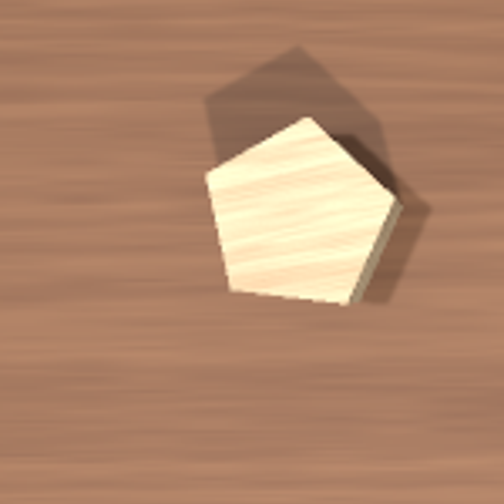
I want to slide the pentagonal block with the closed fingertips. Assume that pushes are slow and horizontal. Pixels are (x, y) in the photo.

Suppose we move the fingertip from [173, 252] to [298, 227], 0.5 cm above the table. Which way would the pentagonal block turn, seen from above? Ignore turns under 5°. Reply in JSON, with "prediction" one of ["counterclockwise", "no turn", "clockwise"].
{"prediction": "no turn"}
